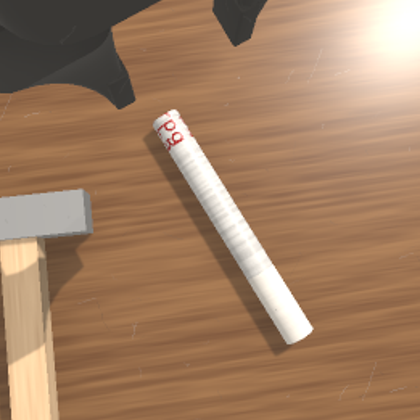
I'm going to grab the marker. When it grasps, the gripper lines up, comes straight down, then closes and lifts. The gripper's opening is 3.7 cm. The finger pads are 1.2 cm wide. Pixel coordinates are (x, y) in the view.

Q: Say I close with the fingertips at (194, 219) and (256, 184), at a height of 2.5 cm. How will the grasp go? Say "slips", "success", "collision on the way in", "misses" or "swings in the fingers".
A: misses
